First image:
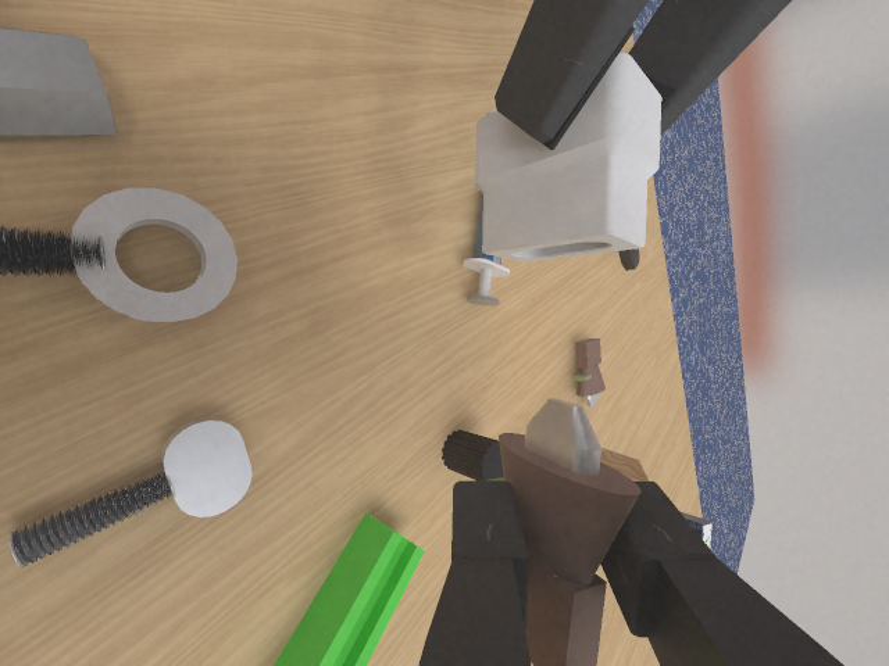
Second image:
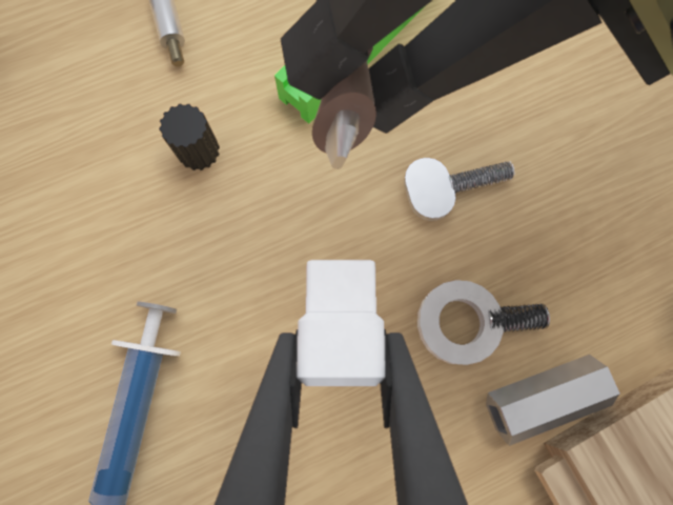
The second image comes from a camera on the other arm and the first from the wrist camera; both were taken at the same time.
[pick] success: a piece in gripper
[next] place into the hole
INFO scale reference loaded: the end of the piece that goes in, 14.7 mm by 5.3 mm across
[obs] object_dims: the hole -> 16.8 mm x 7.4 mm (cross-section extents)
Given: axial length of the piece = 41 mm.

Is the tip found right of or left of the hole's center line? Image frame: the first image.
right

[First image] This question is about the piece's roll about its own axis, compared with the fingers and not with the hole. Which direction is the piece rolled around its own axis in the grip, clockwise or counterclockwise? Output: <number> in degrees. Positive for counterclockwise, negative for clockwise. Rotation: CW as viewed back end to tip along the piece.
-31

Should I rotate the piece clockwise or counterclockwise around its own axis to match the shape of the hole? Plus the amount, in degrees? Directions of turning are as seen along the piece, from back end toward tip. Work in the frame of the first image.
clockwise, 15°

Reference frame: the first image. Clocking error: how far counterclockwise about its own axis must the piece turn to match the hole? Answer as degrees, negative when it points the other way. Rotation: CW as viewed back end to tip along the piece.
-15

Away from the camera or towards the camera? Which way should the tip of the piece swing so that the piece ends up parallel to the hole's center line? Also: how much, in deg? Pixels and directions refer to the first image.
towards, 3°

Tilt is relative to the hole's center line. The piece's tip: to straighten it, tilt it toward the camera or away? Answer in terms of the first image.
Toward, by 3°.

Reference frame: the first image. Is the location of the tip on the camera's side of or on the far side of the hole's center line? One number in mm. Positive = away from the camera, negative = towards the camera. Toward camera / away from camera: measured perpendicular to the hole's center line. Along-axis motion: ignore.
0

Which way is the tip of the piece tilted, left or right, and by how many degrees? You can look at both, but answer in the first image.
Right, 5 degrees

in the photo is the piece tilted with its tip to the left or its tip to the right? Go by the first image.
right
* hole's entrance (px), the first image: [558, 250]
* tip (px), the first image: [565, 402]
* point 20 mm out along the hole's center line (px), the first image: [555, 368]
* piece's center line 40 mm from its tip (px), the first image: [537, 635]
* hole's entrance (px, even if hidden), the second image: [340, 272]
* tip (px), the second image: [339, 162]
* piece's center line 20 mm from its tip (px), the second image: [346, 88]
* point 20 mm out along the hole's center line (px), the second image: [340, 188]
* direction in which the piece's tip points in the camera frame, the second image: [-0.09, 0.95, -0.29]
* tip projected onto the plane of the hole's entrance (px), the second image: [338, 270]
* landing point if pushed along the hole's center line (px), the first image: [569, 249]

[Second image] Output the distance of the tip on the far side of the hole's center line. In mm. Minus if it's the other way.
-2

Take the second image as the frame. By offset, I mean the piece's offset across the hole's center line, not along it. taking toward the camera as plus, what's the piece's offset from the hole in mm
+2 mm
